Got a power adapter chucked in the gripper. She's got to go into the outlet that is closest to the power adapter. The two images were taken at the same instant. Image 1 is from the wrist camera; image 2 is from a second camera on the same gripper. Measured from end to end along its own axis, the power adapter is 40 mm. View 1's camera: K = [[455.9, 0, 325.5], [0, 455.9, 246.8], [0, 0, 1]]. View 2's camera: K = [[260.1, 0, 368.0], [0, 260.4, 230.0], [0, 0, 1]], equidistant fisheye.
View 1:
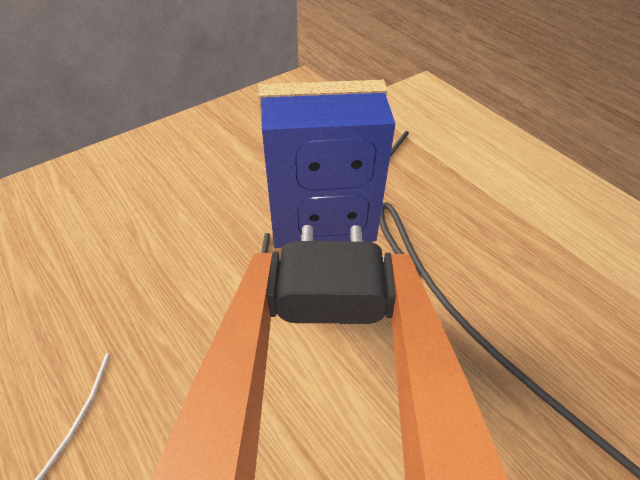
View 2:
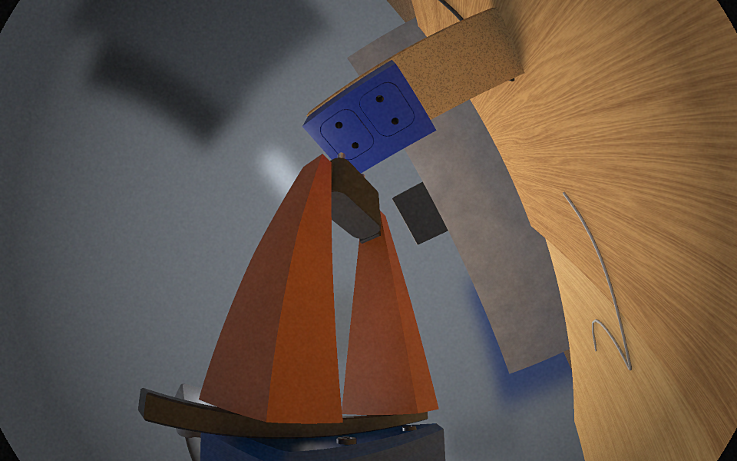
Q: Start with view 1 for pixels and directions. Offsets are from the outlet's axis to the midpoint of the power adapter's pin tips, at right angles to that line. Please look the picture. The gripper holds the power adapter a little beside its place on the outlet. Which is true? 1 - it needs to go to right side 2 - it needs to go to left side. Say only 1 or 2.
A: 1
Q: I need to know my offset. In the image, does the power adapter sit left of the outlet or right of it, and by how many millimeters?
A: Left of it, 5.8 mm
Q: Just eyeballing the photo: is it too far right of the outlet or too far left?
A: It's too far left.
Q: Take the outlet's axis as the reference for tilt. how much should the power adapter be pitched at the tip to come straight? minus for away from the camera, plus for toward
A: +6°
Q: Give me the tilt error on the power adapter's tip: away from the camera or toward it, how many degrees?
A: Away from the camera, 6°
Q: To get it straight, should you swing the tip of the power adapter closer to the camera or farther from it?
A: closer
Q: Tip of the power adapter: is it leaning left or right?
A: Right.
